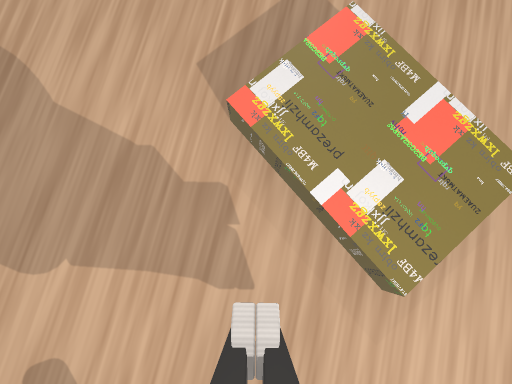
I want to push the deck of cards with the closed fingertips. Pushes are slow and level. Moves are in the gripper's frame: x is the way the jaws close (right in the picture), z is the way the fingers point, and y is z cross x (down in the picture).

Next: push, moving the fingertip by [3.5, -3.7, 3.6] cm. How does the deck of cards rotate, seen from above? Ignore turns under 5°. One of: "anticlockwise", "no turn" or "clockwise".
no turn

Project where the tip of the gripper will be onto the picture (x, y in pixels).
[346, 175]

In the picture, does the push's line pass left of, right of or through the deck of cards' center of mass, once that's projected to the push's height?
Through it
